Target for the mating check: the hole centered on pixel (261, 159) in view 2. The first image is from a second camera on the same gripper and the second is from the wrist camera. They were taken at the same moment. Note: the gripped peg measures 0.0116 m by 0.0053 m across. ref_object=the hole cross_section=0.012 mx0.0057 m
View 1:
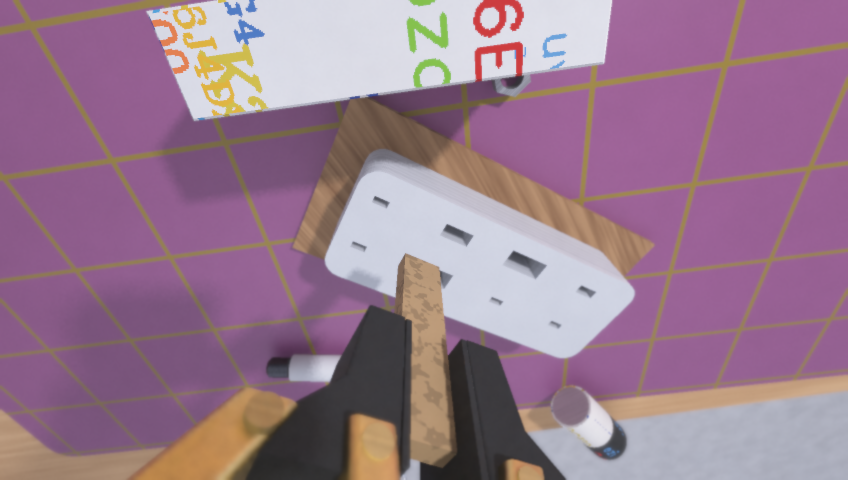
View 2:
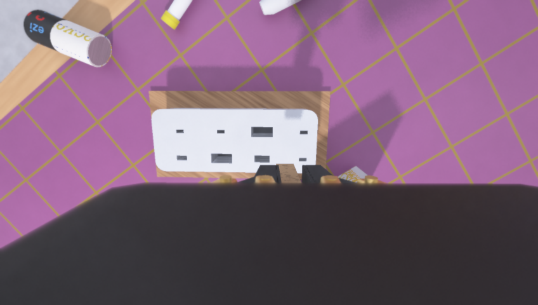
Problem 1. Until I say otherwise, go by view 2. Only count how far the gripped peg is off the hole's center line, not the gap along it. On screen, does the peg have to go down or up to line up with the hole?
Down
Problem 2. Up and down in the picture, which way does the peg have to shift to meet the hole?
Down
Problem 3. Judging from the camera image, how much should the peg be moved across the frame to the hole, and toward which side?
16.5 mm toward the left
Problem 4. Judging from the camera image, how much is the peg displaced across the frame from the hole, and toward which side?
16.5 mm toward the right
